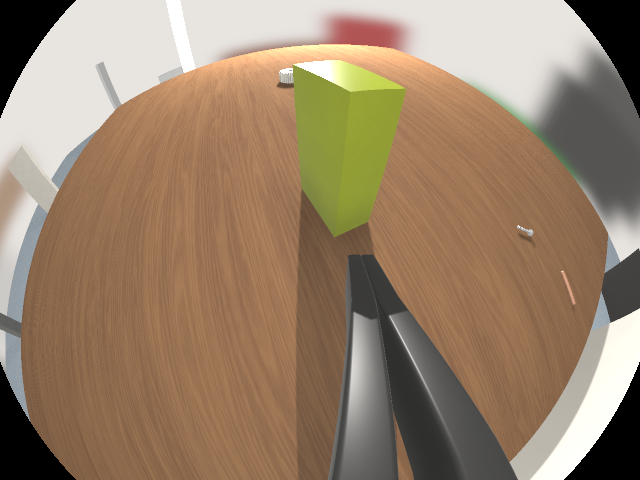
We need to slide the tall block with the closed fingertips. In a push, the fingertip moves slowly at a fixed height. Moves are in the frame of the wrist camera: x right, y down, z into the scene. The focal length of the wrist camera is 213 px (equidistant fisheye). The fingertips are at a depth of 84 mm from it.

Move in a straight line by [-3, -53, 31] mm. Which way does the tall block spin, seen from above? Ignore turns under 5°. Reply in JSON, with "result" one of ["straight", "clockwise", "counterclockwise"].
{"result": "straight"}

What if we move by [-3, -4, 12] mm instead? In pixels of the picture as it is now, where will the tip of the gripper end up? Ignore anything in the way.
[347, 261]

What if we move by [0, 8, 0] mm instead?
[358, 292]
